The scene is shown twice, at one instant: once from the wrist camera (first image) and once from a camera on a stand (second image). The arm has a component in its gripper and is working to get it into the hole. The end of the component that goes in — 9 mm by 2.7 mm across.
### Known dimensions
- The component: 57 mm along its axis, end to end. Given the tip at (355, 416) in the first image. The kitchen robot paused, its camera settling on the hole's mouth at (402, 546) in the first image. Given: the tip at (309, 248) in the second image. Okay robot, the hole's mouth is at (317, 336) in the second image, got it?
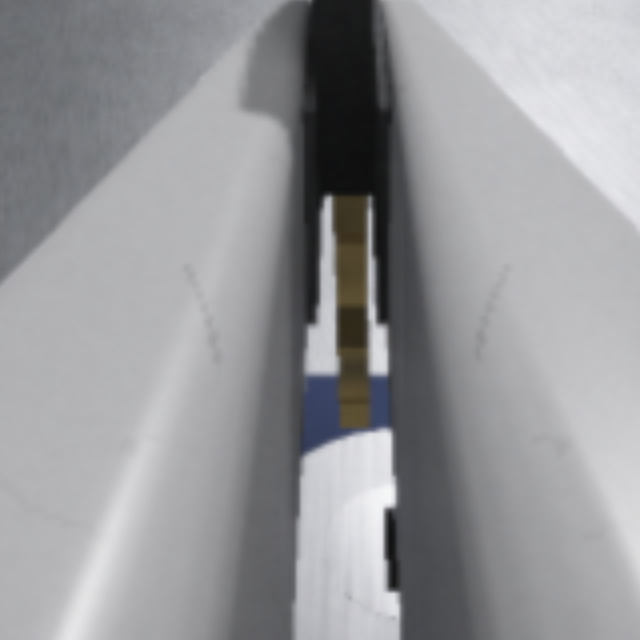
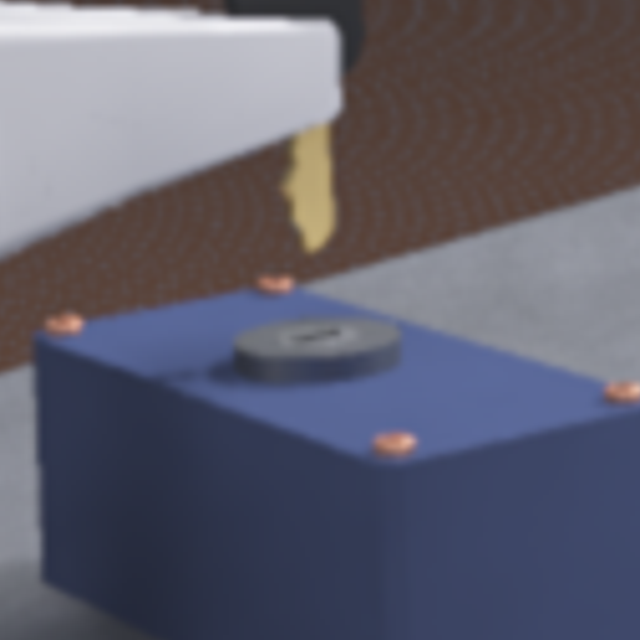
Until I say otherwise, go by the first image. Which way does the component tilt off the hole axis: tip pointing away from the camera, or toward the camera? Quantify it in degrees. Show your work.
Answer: If it were straight, the component would be seen about 46° from end-on
It's seen about 46° from end-on
Its tail end leans 46 - 46 = 0°
Final answer: 0 deg
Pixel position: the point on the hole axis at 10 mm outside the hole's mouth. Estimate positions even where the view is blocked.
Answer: (404, 469)
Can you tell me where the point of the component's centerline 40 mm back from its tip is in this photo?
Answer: (345, 15)
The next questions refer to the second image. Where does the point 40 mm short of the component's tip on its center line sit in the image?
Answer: (295, 23)
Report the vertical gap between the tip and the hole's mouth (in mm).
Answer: 14.5 mm
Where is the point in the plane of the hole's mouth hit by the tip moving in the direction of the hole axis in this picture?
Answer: (313, 330)
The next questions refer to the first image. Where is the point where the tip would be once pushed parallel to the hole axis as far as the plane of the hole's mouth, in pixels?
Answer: (355, 529)
